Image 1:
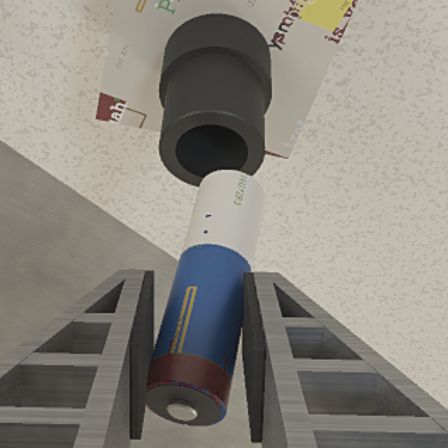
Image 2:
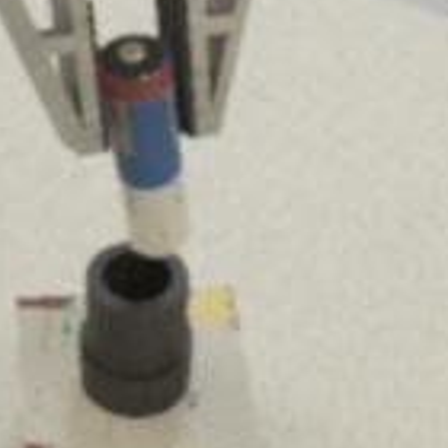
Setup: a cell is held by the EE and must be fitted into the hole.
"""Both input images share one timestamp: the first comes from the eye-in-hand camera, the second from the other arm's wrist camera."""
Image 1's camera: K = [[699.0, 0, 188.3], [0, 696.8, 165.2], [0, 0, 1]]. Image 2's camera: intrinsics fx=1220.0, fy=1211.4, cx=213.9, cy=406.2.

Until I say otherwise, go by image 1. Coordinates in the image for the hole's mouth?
(211, 152)
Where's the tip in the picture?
(232, 192)
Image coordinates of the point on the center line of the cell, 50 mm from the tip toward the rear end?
(183, 406)
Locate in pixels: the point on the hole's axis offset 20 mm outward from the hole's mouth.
(207, 217)
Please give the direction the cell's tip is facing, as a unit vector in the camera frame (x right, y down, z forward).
[0.21, -0.67, 0.71]
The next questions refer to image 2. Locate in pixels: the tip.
(159, 233)
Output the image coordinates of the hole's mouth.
(137, 275)
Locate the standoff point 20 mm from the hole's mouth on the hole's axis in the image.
(138, 212)
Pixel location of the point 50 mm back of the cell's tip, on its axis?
(132, 55)
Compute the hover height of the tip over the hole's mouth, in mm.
12.5 mm
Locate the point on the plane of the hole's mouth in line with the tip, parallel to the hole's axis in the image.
(158, 271)
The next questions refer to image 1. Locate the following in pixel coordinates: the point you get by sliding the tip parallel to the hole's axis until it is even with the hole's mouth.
(233, 153)
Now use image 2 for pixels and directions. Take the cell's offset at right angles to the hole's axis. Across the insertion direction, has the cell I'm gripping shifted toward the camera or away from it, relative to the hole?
It has shifted away from the camera.
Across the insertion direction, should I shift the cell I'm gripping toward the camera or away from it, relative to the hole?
I should shift it toward the camera.
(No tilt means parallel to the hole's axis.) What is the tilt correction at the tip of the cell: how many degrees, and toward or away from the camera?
3° toward the camera
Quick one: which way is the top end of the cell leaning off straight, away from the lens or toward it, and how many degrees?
Toward the lens, 3°
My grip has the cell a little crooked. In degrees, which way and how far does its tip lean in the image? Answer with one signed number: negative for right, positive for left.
-8°
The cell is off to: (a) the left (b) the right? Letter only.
b
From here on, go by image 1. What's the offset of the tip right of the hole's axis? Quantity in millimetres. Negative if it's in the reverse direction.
5.0
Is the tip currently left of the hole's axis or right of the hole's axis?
Right
